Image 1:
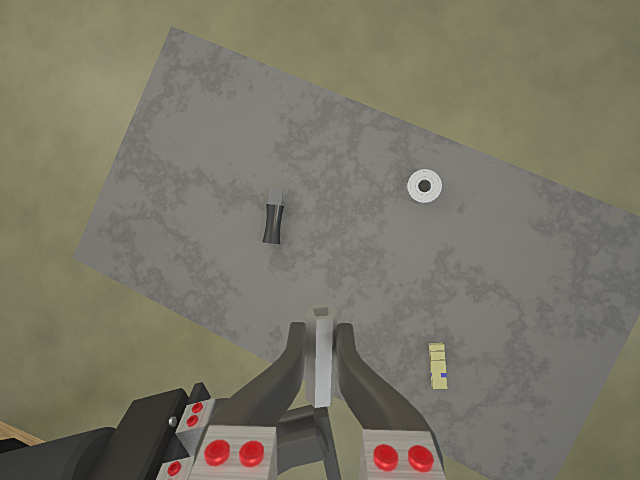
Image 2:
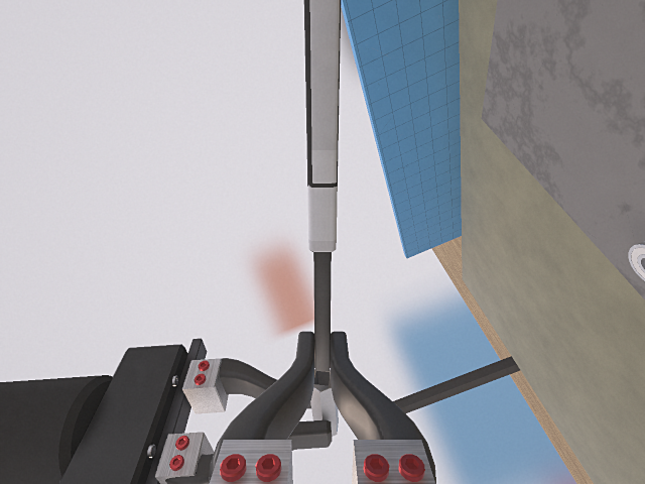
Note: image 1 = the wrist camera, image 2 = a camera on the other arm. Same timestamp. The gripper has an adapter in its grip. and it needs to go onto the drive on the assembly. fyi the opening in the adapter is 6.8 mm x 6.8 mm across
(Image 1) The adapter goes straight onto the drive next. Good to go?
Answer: Not yet. Swing the adapter's rear end 10 degrees left, pivoting on its leading end. Roll it 9 degrees clockwise, as seen from its rear end. Move the adapter 1 mm left. Then slide it straight on.
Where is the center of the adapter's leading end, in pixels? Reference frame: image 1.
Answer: (320, 397)
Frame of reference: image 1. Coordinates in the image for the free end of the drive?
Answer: (320, 411)
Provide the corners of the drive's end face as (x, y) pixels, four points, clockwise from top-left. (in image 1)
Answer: (313, 407), (327, 405), (327, 416), (313, 418)
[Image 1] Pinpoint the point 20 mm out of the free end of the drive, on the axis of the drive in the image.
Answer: (313, 378)
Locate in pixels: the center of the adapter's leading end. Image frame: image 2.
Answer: (322, 378)
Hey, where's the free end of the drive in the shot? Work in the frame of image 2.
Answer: (322, 365)
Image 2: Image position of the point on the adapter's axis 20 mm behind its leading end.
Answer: (324, 402)
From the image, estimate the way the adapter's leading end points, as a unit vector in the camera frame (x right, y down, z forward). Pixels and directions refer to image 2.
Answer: [-0.06, -0.81, -0.58]
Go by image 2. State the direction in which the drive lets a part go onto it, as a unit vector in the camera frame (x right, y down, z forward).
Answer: [0.00, -0.90, -0.44]
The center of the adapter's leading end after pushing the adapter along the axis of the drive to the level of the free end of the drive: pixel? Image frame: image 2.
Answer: (322, 363)
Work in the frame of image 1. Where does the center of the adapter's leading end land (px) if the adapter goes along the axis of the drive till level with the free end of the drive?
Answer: (323, 411)
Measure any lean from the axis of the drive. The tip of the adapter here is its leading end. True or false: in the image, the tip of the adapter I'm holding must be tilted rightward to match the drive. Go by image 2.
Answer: True
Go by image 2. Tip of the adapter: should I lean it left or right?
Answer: Right.
